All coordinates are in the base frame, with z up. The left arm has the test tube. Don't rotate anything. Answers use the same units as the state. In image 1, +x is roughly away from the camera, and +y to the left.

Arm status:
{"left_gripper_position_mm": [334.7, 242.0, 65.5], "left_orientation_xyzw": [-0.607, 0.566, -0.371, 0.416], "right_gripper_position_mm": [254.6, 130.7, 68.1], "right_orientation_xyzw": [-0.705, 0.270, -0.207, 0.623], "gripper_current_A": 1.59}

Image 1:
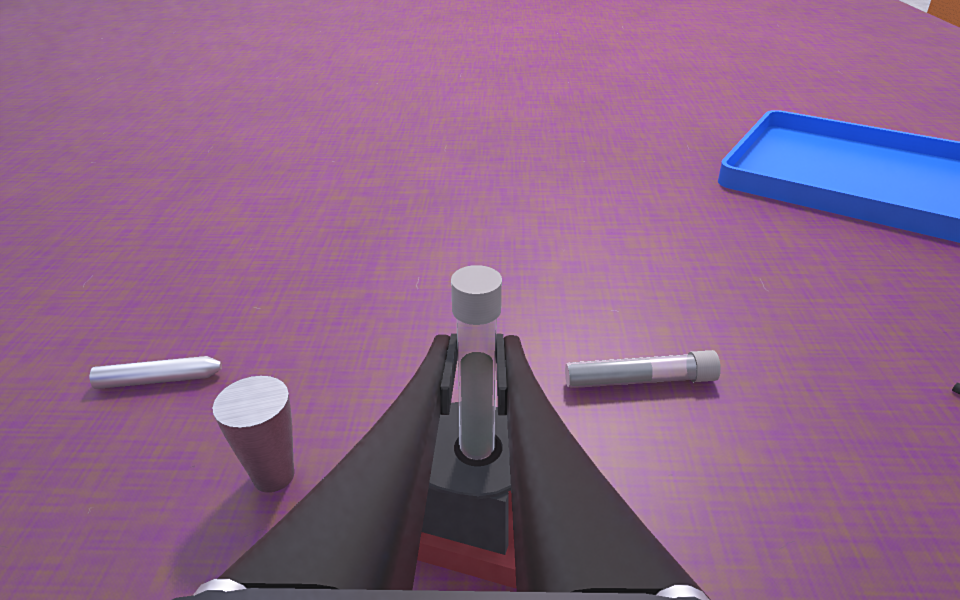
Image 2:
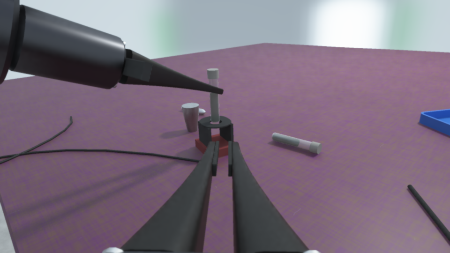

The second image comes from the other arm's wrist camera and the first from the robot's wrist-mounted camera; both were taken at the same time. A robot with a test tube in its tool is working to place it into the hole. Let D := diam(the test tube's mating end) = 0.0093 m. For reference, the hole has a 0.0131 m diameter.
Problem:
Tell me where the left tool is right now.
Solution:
[334.7, 242.0, 65.5]
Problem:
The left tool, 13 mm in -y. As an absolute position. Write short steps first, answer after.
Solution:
Now at [334.7, 242.0, 65.5]
Move by [0.0, -13.0, 0.0]
x: 334.7 + 0.0 = 334.7
y: 242.0 - 13.0 = 229.0
z: 65.5 + 0.0 = 65.5
Answer: [334.7, 229.0, 65.5]
